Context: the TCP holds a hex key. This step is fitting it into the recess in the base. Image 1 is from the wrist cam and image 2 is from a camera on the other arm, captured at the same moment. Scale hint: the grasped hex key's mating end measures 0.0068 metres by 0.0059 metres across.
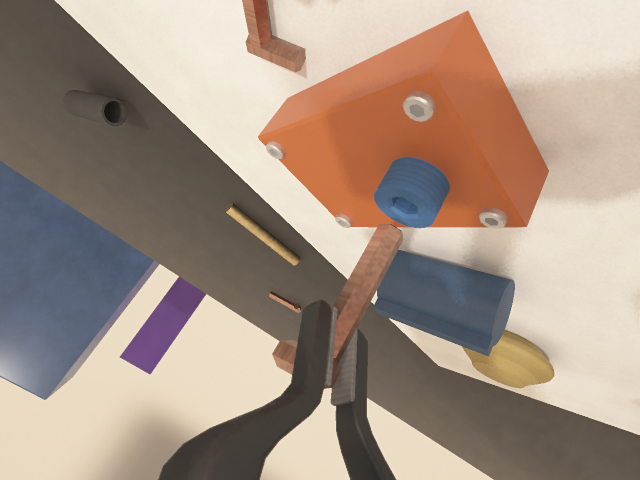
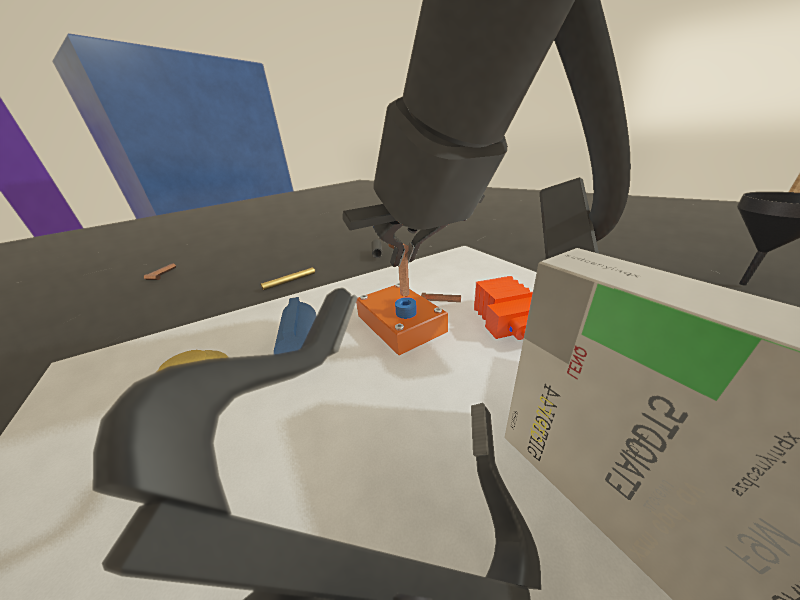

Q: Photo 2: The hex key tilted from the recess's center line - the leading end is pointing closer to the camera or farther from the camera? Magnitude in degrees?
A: 0°
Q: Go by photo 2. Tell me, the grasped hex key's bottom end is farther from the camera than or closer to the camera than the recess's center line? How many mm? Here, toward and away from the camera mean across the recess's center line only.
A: 0.1 mm closer
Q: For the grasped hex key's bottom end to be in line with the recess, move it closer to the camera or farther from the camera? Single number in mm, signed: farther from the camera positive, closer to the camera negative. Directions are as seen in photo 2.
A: +0.1
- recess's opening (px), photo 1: (403, 208)
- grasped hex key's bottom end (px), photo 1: (391, 230)
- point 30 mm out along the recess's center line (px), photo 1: (344, 315)
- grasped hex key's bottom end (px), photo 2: (405, 294)
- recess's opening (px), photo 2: (405, 302)
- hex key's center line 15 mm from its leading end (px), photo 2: (403, 276)
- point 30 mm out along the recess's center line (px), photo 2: (403, 265)
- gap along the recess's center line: 6.7 mm
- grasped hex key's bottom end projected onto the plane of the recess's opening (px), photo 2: (405, 302)
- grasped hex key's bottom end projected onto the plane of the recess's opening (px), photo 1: (403, 208)
